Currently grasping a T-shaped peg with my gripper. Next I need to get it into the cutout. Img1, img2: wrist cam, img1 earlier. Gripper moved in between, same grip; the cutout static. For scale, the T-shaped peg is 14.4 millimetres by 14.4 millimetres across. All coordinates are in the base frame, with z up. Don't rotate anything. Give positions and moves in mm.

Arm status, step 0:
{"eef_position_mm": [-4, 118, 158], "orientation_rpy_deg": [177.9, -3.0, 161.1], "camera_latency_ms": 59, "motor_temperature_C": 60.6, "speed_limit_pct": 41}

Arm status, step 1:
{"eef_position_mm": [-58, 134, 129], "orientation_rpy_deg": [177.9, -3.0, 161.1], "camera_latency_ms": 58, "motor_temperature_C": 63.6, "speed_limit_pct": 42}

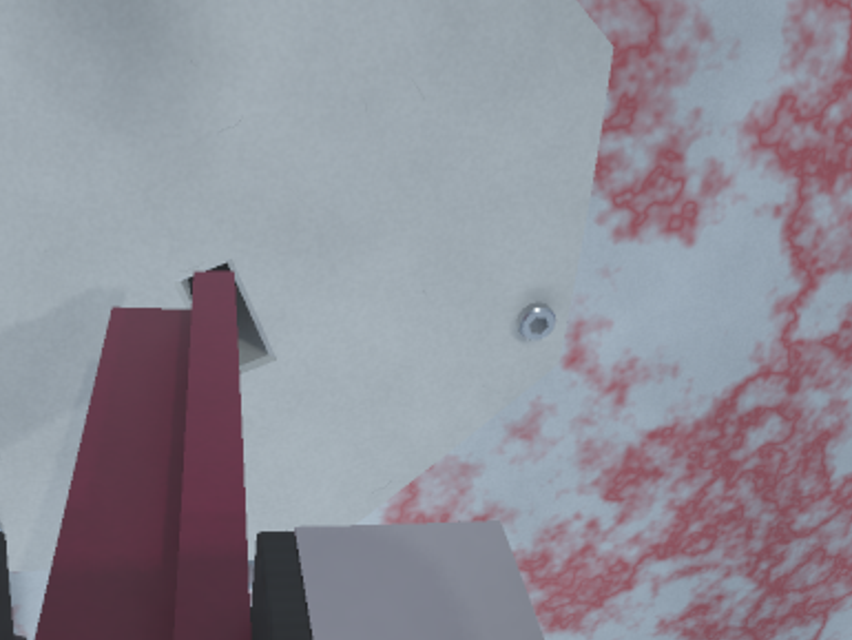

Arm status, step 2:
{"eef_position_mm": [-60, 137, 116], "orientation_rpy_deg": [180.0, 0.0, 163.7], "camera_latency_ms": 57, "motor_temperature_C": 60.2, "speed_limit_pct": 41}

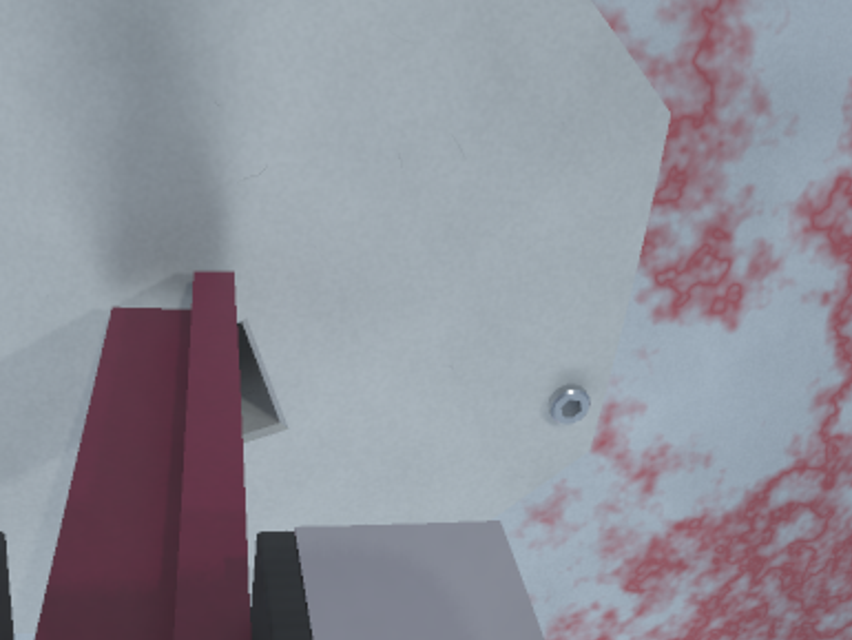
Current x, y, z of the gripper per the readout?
[-60, 137, 116]
